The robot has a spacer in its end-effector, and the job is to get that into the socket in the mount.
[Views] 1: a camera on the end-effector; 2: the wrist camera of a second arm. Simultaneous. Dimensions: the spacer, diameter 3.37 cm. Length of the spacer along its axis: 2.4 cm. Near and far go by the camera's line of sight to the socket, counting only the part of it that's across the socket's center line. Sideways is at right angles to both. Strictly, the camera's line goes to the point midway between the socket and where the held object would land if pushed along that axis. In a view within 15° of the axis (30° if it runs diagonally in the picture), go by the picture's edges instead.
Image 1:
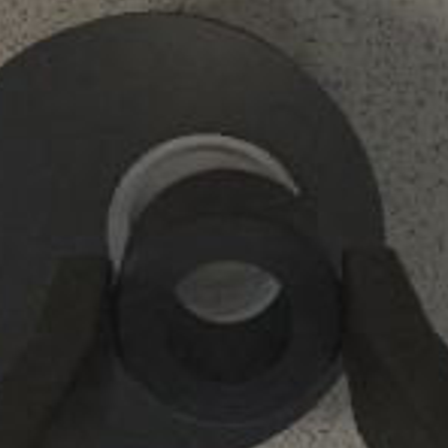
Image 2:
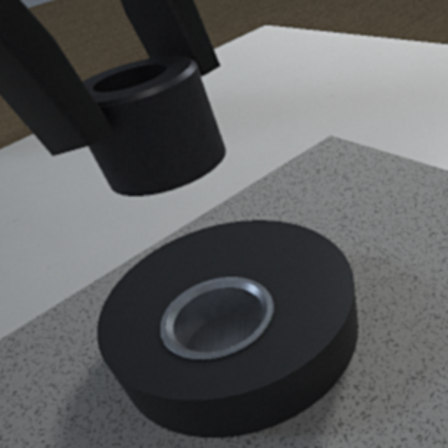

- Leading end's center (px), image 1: [226, 268]
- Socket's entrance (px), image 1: [207, 232]
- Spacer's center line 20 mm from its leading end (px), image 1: [228, 313]
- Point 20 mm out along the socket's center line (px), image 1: [206, 253]
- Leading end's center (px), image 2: [168, 165]
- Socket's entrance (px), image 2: [217, 314]
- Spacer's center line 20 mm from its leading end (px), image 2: [136, 93]
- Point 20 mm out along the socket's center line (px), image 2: [202, 275]
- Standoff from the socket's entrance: 67.3 mm
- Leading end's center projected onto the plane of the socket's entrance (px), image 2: [228, 327]
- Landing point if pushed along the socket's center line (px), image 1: [224, 193]

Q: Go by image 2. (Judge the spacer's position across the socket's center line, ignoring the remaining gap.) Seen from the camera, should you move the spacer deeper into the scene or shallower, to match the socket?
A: Deeper

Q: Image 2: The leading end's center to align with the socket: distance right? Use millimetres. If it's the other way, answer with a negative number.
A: -2.5

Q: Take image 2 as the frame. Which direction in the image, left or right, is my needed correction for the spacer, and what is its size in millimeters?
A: Left, 2.5 mm

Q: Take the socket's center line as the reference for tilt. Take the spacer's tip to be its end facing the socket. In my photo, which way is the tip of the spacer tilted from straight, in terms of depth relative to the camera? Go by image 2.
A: Toward the camera

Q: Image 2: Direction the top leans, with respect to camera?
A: Away from the camera.

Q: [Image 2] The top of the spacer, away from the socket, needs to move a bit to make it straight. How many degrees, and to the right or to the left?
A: 3° to the right

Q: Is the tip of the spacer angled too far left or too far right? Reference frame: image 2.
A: Too far right
